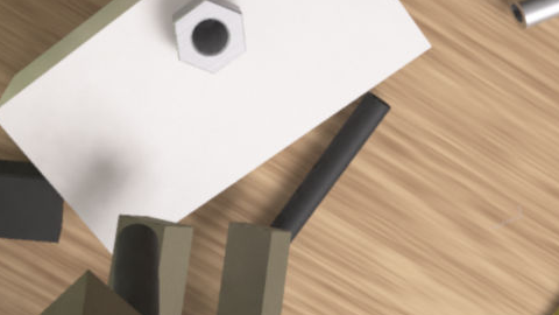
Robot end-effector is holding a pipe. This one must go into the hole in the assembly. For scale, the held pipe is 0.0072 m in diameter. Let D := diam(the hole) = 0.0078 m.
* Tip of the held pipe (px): (137, 242)
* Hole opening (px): (210, 37)
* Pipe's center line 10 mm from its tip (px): (136, 275)
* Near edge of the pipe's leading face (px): (135, 223)
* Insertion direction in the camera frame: [0.03, -0.24, 0.97]
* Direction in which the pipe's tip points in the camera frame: [0.03, -0.24, 0.97]
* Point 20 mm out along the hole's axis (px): (218, 63)
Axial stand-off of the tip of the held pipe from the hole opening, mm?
Unclear when looking along the axis: about 35 to 52 mm. A side view would help.
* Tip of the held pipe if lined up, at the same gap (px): (228, 98)
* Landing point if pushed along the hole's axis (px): (141, 150)
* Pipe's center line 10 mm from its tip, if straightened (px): (136, 275)
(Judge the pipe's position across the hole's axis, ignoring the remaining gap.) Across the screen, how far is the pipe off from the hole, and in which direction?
17 mm to the left
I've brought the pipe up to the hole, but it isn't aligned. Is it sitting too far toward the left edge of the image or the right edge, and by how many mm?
The left edge, 17 mm
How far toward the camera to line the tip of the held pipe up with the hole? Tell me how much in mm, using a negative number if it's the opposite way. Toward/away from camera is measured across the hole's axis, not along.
24
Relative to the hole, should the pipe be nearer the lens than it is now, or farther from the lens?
Nearer
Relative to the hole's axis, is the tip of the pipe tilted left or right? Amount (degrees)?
0 degrees
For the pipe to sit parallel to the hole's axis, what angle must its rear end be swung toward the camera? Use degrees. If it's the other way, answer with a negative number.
0
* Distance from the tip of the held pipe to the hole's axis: 30 mm
